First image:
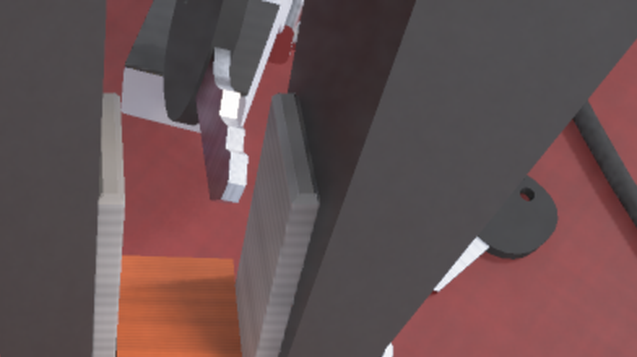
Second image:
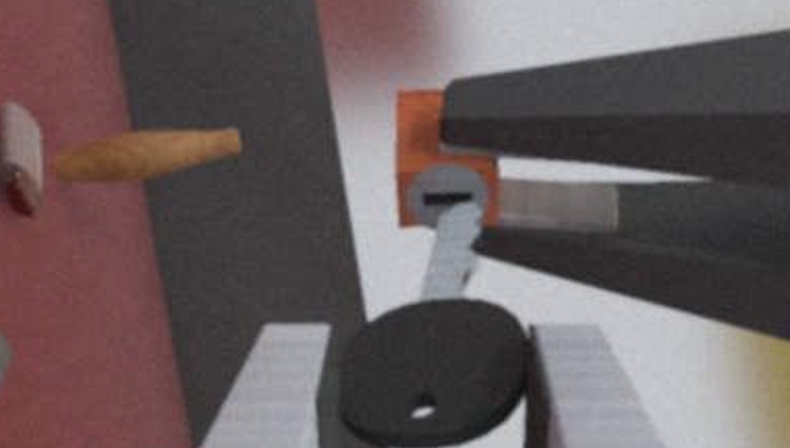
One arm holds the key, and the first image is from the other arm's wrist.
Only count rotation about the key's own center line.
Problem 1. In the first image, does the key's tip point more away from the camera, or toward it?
toward

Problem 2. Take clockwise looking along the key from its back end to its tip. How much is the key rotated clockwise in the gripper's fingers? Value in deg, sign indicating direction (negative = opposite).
-12.3

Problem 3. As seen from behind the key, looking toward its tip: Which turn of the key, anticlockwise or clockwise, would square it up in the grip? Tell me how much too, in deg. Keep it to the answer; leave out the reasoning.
12.3° clockwise
